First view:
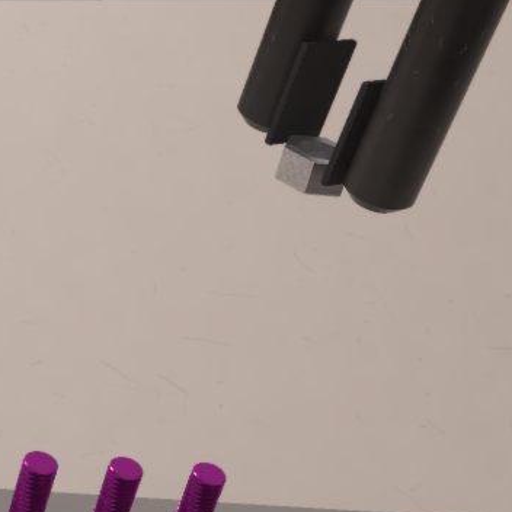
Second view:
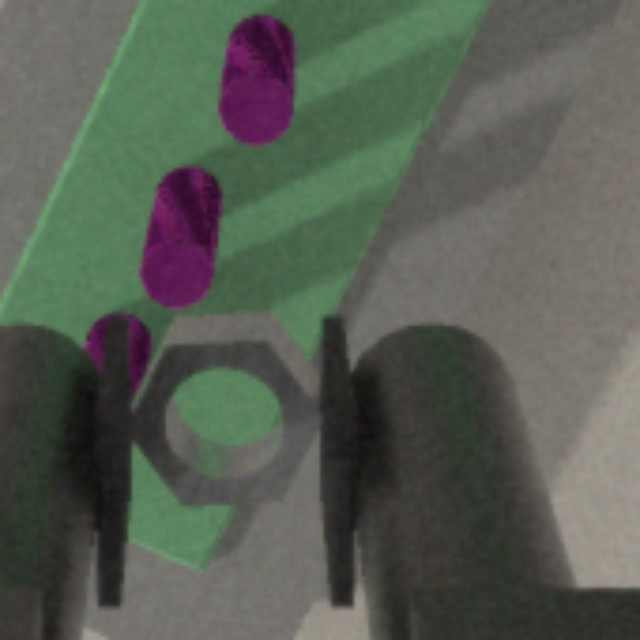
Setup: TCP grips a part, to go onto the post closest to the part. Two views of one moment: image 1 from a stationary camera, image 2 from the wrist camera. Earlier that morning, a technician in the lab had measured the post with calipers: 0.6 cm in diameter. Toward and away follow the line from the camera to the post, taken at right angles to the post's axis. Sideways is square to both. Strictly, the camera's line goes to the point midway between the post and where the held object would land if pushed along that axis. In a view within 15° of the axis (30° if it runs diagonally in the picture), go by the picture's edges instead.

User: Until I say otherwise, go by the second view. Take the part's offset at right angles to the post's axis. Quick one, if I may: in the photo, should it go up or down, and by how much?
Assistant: Up, 2.4 mm
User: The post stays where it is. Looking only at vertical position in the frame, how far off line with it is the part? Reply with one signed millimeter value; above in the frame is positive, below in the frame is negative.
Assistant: -2.4 mm
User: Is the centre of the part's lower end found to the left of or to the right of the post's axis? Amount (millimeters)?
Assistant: Left, 0.2 mm
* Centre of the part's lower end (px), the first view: (309,181)
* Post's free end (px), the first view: (209,472)
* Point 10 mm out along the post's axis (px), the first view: (227,426)
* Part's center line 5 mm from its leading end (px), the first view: (319,150)
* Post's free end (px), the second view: (255,110)
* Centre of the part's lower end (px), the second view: (231,391)
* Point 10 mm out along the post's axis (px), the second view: (253,143)
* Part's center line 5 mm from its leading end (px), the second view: (224,423)
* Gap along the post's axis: 56.5 mm
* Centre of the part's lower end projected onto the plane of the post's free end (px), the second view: (253,139)
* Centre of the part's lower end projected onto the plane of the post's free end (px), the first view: (198,475)
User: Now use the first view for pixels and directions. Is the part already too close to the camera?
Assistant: Yes
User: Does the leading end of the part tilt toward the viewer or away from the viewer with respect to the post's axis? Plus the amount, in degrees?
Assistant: Toward, 1 degree
